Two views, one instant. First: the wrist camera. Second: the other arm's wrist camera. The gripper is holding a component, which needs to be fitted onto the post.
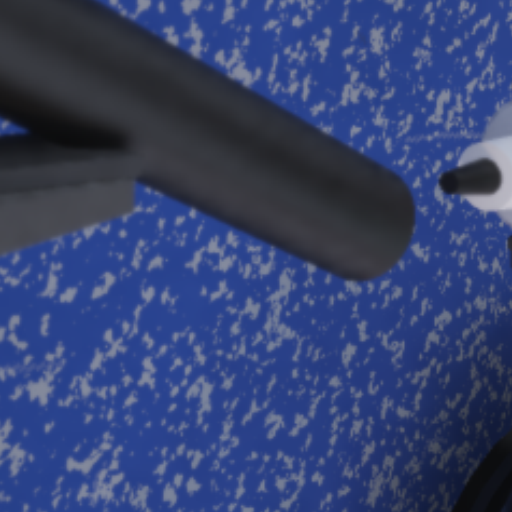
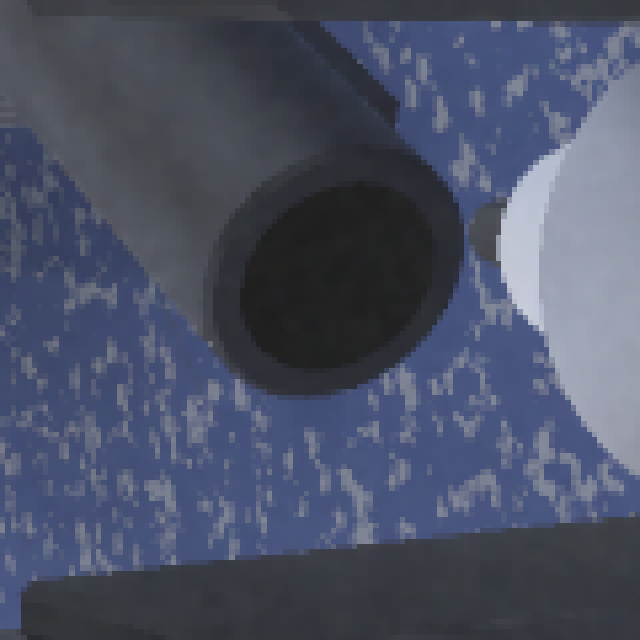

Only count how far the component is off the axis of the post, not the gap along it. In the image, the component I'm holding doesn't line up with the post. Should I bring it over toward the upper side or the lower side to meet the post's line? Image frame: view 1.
upper
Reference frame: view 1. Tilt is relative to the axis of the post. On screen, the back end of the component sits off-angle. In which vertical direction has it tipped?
Up
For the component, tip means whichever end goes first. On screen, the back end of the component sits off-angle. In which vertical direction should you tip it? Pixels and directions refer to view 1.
Down
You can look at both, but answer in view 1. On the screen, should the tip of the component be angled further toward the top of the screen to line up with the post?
Yes
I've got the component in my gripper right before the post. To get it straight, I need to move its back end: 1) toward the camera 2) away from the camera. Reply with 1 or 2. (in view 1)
2
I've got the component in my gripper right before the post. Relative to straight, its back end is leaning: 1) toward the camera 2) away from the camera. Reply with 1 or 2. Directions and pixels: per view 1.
1
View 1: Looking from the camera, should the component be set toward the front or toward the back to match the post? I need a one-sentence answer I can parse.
It should be set toward the front.
